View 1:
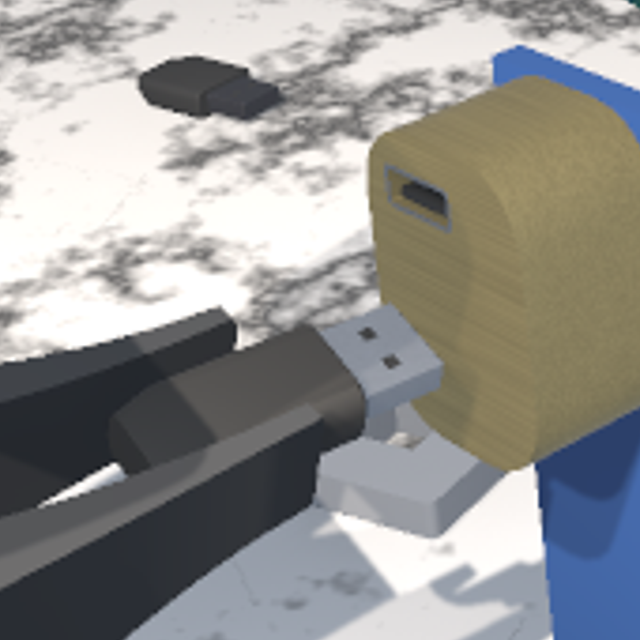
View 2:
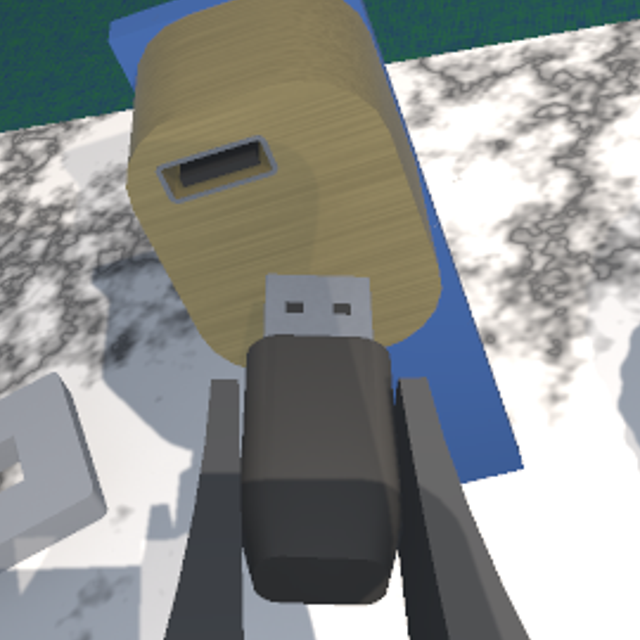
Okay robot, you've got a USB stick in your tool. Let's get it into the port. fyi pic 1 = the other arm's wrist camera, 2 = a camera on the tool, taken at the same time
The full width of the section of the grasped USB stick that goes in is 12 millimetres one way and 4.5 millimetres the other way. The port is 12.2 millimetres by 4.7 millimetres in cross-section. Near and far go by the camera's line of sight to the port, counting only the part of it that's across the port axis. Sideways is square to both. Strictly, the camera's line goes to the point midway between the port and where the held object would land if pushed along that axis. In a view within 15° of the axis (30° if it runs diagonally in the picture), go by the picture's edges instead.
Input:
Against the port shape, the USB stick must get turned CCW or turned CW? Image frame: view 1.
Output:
CCW

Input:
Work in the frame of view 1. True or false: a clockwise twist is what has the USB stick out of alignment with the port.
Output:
True

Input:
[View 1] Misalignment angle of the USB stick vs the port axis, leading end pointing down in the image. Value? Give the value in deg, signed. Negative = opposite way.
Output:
2

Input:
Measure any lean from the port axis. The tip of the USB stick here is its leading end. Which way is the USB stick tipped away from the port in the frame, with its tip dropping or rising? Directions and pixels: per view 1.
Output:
dropping

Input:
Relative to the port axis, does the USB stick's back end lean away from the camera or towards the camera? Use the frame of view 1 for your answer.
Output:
away

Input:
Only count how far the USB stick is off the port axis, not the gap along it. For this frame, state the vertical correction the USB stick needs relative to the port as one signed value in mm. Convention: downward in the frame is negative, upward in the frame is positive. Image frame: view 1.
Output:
+17 mm

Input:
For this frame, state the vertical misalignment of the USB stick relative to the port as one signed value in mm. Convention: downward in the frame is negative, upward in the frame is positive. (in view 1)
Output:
-17 mm
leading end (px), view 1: (416, 344)
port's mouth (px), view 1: (417, 197)
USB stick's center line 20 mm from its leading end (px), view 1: (277, 403)
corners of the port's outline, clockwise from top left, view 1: (387, 167), (444, 194), (448, 229), (391, 200)
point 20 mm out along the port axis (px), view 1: (286, 254)
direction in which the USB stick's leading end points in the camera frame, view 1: [0.80, -0.24, 0.55]
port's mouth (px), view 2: (216, 170)
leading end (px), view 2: (316, 288)
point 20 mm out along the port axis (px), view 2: (216, 286)
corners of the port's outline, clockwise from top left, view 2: (160, 169), (259, 139), (273, 170), (175, 199)
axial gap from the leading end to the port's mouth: 7 mm
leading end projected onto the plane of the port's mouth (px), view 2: (313, 248)
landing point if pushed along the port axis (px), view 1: (462, 322)

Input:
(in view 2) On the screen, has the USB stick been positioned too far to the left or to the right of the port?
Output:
It has been positioned too far to the right.

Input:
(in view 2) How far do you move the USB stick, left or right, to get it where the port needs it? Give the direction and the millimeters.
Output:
11 mm left
